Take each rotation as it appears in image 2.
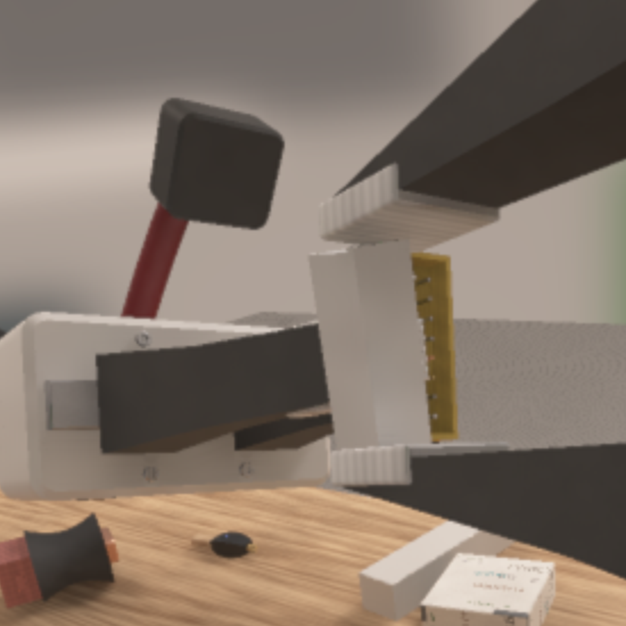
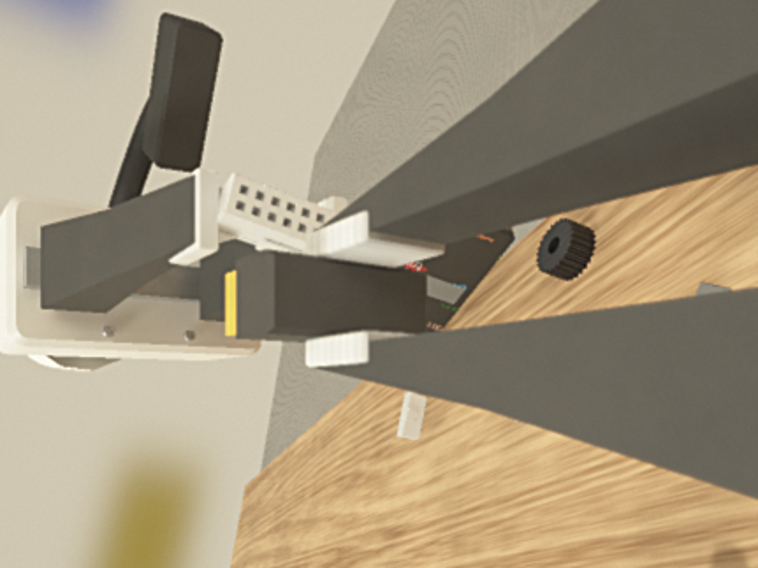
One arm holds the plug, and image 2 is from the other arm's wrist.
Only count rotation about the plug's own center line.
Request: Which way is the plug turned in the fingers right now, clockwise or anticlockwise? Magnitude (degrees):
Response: 13.5° clockwise
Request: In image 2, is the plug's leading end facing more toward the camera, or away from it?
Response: toward
